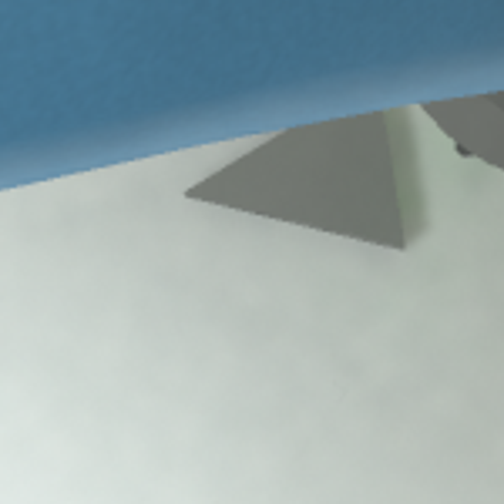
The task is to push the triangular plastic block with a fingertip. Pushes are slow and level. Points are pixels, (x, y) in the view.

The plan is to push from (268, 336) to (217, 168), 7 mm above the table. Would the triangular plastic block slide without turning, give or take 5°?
No.

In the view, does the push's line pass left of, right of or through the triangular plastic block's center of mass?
Left of it

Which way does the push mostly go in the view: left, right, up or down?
up
